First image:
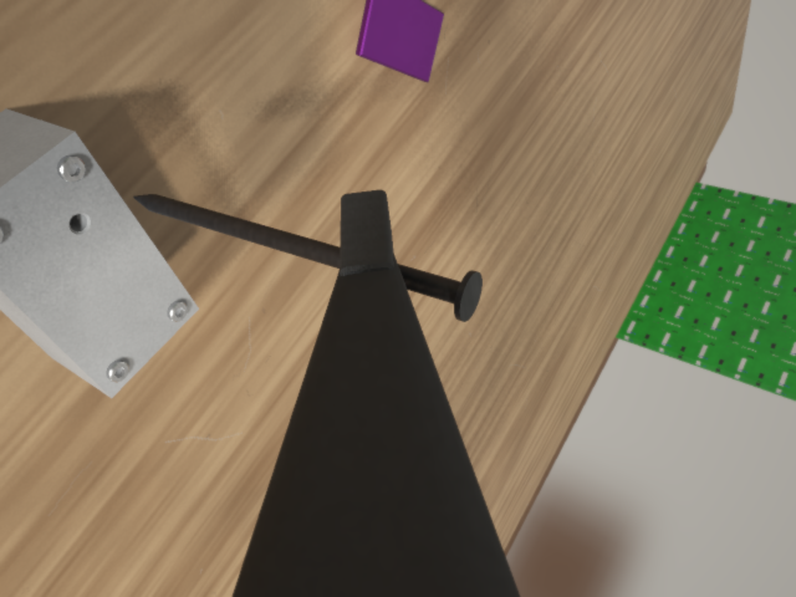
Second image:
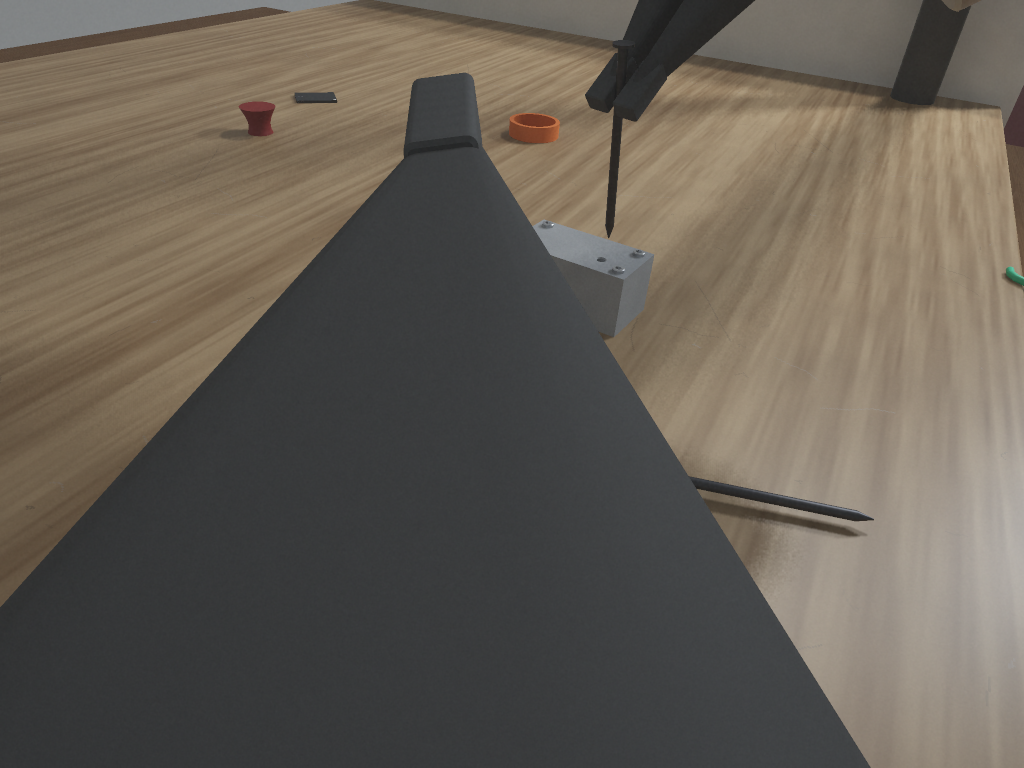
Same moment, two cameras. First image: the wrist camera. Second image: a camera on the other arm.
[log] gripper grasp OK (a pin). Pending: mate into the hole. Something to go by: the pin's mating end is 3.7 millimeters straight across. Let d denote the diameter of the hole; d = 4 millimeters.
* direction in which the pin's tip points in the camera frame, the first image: [-0.86, -0.27, 0.44]
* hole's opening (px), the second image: (601, 259)
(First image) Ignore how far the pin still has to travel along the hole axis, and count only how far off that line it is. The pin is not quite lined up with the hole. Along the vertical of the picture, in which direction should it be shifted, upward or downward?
Downward
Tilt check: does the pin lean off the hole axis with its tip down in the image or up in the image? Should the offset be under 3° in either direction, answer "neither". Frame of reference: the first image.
down
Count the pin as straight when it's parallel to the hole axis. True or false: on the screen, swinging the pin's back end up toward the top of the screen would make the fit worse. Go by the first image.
True
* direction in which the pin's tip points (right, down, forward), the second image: [0.01, 0.78, 0.63]
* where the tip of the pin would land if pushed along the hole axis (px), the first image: (94, 181)
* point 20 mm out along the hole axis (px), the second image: (607, 217)
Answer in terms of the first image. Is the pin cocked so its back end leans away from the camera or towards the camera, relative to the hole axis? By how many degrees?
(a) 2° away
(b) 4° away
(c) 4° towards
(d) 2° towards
b
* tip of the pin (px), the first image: (134, 197)
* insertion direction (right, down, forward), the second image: [-0.07, 0.81, 0.58]
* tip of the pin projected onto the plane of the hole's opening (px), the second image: (603, 269)
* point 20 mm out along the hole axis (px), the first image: (134, 248)
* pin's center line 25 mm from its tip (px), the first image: (223, 223)
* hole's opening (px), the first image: (79, 223)
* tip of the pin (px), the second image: (608, 237)
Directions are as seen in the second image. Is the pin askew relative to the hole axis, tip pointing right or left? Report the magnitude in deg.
4° right
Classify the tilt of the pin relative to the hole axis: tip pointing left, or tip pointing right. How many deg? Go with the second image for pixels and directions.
4° right
